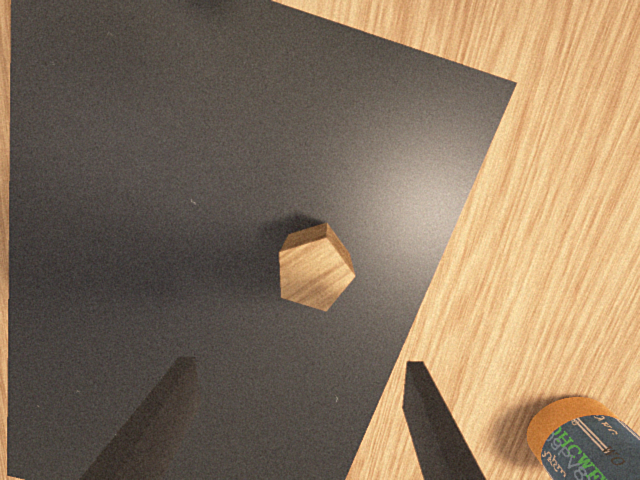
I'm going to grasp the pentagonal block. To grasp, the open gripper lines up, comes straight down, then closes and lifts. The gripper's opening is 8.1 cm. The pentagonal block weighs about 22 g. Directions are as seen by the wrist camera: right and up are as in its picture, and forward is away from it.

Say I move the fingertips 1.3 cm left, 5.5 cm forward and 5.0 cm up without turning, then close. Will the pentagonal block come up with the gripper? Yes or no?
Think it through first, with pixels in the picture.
Open fingertips: [216, 249] and [355, 251]
Their height above the table: 1.2 cm
Way in: clear.
The fingers overlap it by 2.5 cm from their tips.
Width at the pads: 3.7 cm
Once gripped, the pads press on it head-on.
Weight: about 22 g
Center of mass: [315, 263], 0.6 cm horizontally from the middle of where it's gripped
The pads can hold that.
Answer: Yes
